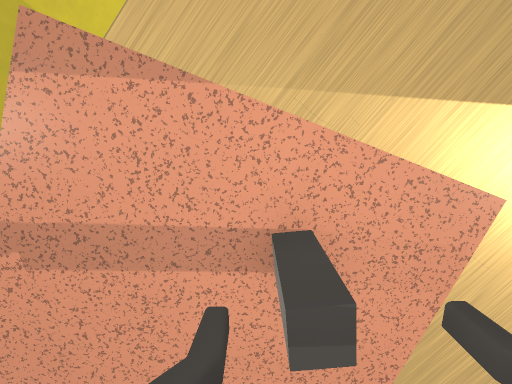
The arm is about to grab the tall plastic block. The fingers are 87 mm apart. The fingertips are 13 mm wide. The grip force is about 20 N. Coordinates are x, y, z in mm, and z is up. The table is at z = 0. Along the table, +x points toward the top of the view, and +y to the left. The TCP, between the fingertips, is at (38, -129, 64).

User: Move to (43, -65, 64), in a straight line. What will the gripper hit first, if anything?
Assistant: The tall plastic block

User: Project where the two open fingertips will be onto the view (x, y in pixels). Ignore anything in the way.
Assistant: (68, 310) and (287, 305)

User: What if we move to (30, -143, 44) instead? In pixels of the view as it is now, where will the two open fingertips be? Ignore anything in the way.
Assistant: (262, 304) and (439, 300)

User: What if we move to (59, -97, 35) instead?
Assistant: (168, 242) and (344, 238)
